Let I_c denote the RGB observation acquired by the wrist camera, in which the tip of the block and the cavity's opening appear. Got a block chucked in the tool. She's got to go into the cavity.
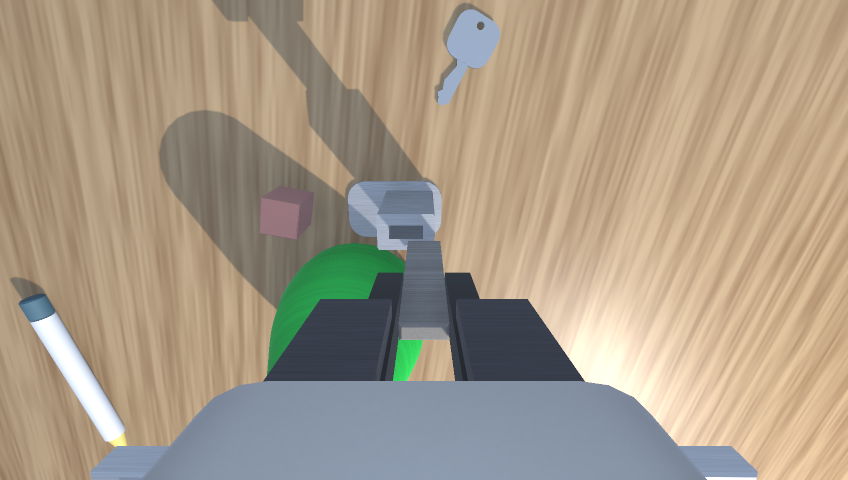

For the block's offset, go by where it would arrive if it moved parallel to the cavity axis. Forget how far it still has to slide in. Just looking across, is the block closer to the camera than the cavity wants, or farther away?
farther away
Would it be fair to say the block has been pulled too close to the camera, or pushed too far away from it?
pushed
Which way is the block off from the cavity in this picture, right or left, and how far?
Right, 9.4 mm
